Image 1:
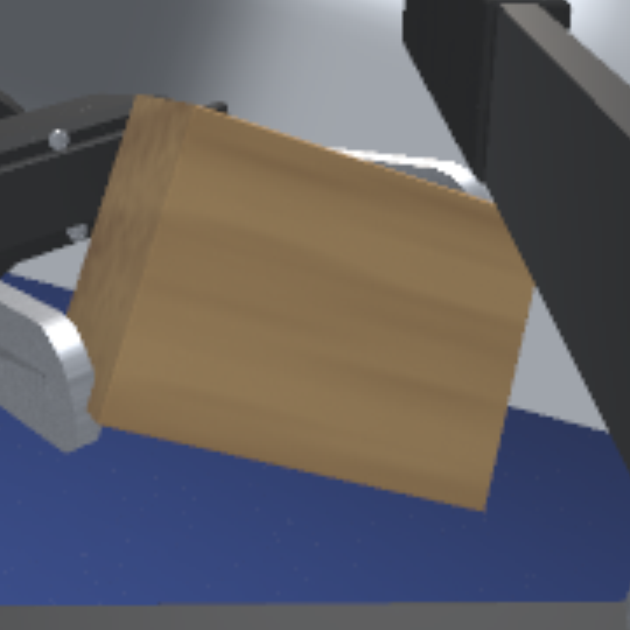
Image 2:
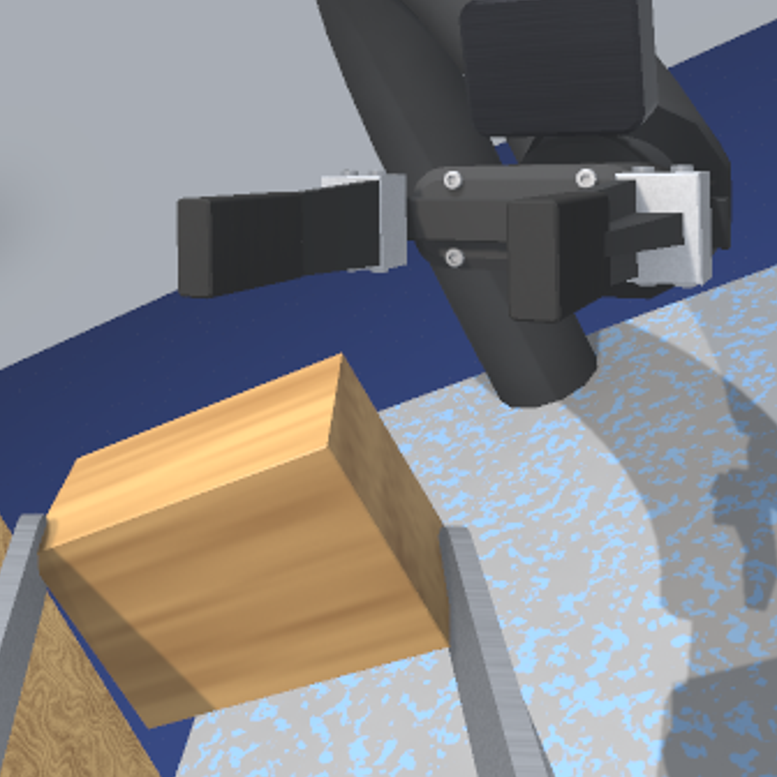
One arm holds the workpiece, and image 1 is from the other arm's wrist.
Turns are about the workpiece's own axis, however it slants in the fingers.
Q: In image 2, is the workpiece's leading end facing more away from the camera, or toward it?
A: Away

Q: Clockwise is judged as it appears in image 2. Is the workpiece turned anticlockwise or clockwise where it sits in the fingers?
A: Anticlockwise

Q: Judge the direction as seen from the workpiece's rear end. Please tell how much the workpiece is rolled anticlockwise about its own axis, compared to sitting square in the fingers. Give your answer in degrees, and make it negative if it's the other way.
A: 31

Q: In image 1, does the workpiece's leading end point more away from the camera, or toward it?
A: Toward
